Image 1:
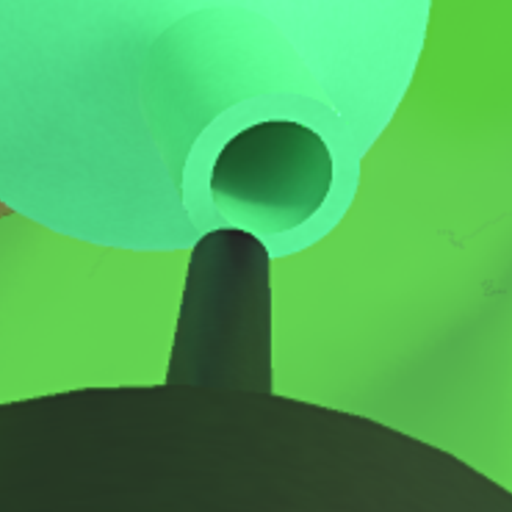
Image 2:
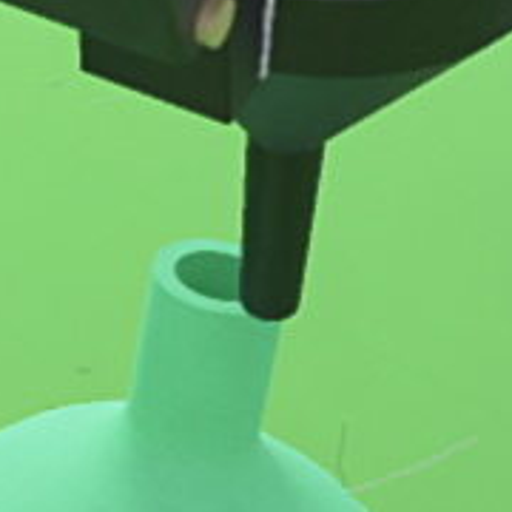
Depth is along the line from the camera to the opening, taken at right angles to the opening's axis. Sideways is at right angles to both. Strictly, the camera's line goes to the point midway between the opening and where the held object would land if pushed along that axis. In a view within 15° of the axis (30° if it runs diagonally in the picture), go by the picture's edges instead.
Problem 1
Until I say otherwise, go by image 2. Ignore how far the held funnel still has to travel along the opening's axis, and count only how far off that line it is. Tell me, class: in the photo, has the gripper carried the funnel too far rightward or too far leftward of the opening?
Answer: It has carried it too far rightward.
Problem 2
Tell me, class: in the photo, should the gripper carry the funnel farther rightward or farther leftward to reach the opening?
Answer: It should carry it farther leftward.
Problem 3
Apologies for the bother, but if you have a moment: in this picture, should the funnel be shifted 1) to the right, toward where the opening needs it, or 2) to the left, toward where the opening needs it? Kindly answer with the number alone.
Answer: 2
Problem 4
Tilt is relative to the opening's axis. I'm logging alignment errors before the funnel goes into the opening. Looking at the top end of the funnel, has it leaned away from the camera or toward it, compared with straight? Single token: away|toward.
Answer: toward
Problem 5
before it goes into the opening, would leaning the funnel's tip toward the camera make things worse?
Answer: no
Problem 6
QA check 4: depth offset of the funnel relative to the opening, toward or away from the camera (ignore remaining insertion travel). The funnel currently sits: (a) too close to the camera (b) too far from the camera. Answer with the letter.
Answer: a
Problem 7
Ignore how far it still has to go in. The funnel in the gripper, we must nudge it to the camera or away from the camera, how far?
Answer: Away from the camera, 5.5 mm.
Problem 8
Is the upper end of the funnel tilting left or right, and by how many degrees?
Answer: Left, 4 degrees
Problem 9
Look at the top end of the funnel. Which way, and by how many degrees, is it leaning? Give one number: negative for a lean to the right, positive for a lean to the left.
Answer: +4°
